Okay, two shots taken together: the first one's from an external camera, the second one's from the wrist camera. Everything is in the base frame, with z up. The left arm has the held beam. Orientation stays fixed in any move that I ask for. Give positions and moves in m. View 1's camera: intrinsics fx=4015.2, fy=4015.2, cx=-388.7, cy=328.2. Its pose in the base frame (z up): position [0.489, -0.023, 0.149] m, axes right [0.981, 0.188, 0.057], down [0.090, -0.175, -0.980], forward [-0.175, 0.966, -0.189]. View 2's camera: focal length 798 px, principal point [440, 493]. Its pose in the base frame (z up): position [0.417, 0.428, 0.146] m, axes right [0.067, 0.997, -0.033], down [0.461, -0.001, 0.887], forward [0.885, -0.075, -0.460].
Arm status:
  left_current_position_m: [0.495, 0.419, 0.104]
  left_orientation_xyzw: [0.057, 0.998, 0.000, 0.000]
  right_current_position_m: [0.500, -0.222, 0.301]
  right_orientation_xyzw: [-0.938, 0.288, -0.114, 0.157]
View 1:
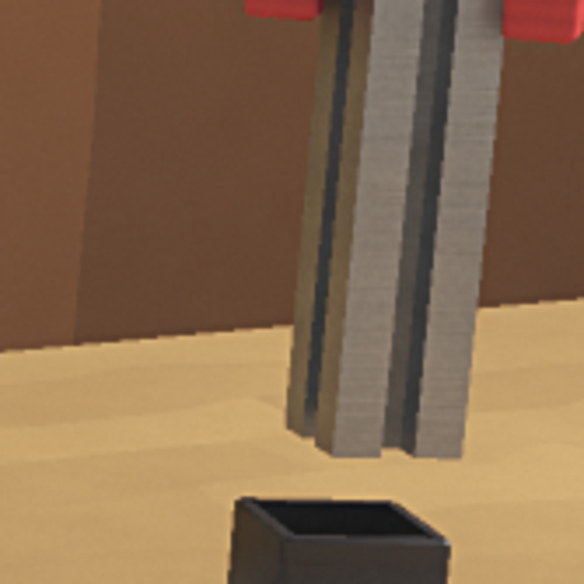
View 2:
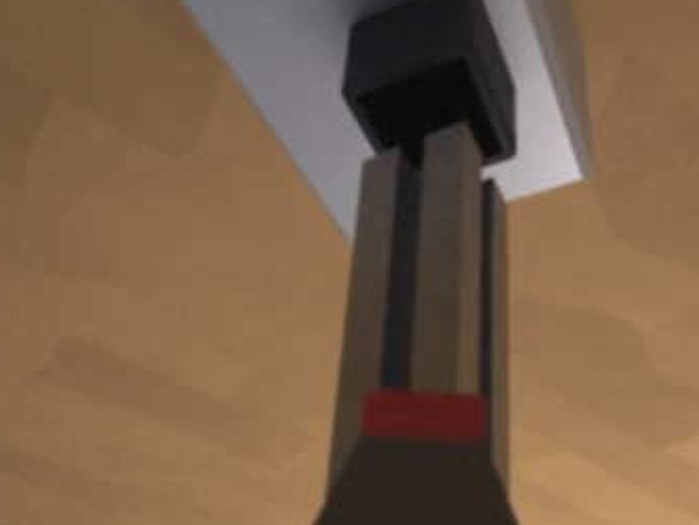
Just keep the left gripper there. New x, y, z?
[0.495, 0.419, 0.104]
